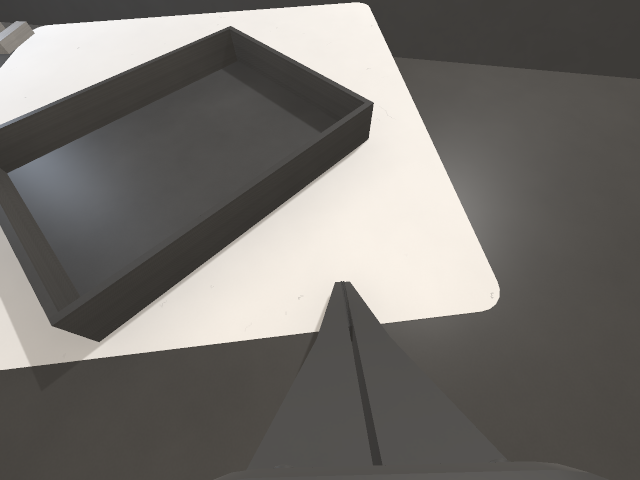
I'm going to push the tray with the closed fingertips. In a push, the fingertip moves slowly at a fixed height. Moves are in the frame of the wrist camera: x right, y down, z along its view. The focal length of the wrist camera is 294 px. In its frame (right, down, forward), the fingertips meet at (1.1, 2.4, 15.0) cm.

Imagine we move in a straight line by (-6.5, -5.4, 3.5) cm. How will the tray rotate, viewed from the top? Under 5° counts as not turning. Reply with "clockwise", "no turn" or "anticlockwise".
no turn

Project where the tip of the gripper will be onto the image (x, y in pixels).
(234, 192)

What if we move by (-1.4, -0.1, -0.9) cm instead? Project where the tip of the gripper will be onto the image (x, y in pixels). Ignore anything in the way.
(315, 287)

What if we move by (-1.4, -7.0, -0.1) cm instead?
(314, 148)

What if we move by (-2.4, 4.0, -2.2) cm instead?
(291, 387)
